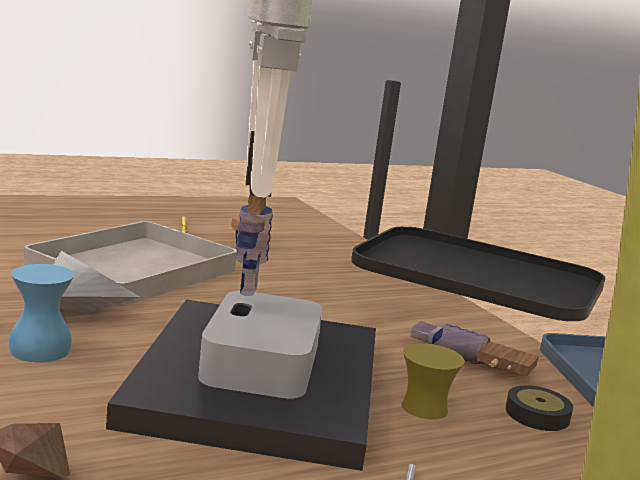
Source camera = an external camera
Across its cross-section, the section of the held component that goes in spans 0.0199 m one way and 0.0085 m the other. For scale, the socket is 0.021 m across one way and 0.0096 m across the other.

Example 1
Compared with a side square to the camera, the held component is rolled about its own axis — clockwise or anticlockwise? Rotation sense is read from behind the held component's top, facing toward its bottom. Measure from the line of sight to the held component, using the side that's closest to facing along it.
clockwise
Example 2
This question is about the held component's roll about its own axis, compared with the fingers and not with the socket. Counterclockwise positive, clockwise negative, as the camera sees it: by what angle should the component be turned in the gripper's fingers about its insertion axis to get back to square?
16°
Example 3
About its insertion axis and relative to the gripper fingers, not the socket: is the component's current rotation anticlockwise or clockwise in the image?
clockwise
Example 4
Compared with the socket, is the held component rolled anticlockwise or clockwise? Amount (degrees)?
0 degrees
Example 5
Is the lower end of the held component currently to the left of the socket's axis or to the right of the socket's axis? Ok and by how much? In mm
3.2 mm right
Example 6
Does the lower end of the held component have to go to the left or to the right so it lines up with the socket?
left
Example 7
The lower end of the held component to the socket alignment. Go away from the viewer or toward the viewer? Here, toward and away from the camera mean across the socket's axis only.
toward
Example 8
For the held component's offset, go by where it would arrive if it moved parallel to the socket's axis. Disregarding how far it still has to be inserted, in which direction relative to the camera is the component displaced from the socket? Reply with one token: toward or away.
away
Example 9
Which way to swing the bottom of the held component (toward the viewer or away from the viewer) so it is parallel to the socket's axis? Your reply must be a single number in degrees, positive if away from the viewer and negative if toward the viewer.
0
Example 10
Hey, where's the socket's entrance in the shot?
(241, 309)
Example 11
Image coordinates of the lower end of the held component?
(248, 290)
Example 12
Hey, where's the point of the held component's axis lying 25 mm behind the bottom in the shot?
(252, 252)
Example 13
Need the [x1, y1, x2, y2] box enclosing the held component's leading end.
[240, 285, 256, 296]
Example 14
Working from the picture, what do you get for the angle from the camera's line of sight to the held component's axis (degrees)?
70
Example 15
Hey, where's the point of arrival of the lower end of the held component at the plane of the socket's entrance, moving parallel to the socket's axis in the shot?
(246, 306)
